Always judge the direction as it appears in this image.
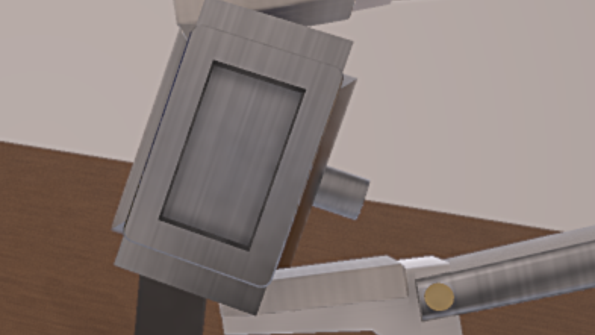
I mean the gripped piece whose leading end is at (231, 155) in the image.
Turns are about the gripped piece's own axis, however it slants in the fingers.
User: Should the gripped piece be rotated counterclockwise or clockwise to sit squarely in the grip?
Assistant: Counterclockwise
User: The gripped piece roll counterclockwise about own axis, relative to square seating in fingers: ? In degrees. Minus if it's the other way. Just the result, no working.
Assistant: -28
